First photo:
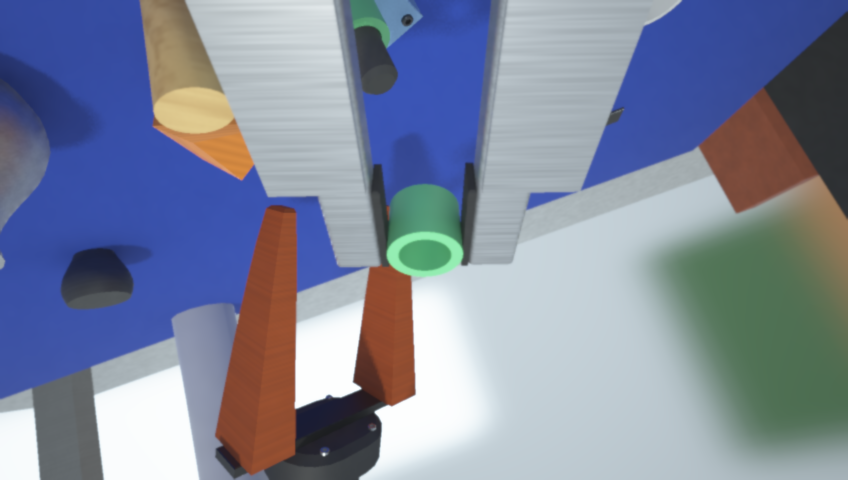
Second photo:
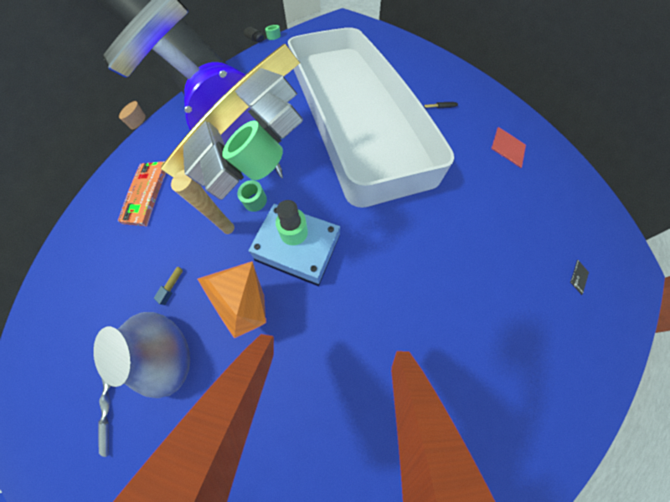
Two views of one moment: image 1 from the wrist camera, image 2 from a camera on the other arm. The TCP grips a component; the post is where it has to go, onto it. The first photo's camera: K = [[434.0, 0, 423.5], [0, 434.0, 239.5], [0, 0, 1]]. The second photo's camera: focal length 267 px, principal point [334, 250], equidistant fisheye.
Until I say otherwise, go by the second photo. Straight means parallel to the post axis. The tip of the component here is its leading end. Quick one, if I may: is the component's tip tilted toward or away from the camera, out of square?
Toward

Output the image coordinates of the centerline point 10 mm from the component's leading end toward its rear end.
[252, 150]

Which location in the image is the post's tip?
[286, 207]

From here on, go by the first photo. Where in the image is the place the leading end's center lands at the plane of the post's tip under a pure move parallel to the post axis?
[369, 89]

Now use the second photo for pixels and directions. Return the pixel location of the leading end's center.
[265, 162]

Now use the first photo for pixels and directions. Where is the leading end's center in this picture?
[424, 208]

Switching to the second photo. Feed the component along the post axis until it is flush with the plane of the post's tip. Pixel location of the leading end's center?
[281, 211]

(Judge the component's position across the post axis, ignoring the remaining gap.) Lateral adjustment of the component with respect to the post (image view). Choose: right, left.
Right

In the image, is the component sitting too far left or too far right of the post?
Left

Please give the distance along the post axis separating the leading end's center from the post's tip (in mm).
49.3

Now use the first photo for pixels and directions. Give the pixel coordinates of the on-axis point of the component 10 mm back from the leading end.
[424, 232]

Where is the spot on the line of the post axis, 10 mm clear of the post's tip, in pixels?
[391, 106]

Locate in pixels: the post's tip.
[381, 84]

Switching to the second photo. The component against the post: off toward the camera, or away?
toward the camera

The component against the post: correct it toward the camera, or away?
away

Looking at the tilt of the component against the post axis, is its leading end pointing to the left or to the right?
right

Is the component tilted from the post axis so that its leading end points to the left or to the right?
right

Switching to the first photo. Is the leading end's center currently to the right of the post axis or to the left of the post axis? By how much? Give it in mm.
4.6 mm left

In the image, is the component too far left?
Yes
